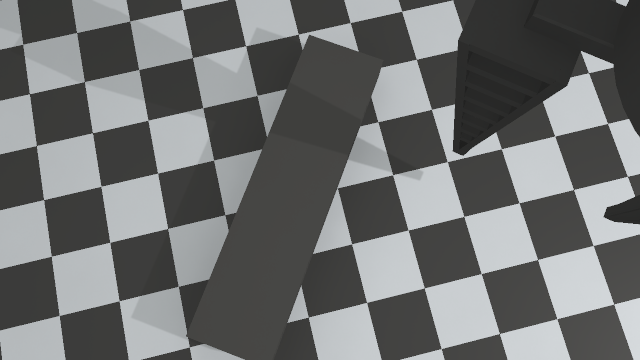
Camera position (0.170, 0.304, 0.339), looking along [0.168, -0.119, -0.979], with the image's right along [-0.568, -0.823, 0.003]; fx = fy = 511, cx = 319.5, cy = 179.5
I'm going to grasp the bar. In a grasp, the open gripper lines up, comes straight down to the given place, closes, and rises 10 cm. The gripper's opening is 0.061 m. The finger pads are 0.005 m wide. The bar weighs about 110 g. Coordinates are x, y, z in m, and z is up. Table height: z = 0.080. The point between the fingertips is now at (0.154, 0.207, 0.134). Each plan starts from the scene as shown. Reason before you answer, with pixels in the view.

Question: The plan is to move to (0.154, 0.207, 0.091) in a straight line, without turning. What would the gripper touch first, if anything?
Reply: Path of the gripper's tip: (534, 181) to (498, 198)
Height above the table: 0.054 m to 0.011 m
Nothing is in the way.
Answer: Nothing

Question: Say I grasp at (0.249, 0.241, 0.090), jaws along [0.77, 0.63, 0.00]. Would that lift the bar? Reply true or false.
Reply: Open fingertips: (275, 73) and (388, 104)
Their height above the table: 0.010 m
Way in: clear.
The fingers overlap it by 0.010 m from their tips.
Width at the pads: 0.040 m
Once gripped, the pads press on it about 5° from head-on.
Weight: about 110 g
Center of mass: (291, 194), 0.059 m horizontally from the middle of where it's gripped
The pads can hold that.
Answer: true

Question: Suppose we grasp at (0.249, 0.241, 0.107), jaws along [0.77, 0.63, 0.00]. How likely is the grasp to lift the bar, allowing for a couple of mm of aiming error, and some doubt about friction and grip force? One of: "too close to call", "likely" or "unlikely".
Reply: Open fingertips: (272, 58) and (393, 91)
Their height above the table: 0.027 m
Way in: clear.
Between the pads: nothing. They close 0.007 m short of it.
Answer: unlikely
